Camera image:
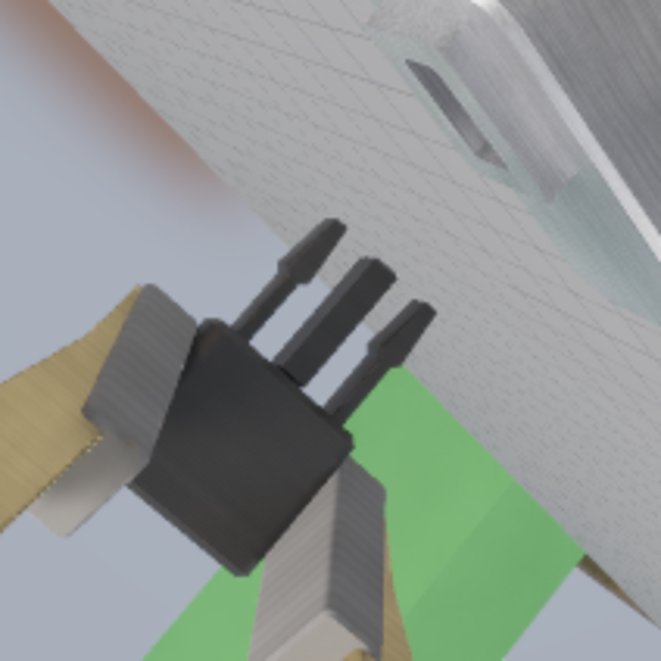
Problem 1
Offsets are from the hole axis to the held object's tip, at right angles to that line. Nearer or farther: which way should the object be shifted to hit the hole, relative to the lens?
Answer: Farther
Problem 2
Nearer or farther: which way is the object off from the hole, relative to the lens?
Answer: Nearer
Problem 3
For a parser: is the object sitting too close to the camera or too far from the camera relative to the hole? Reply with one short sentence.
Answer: It is too close to the camera.
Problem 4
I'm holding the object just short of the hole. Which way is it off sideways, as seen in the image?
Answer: Right.
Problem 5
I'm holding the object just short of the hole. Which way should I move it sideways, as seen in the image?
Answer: Left.
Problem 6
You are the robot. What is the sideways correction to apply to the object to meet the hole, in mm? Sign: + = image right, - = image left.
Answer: -5.1 mm
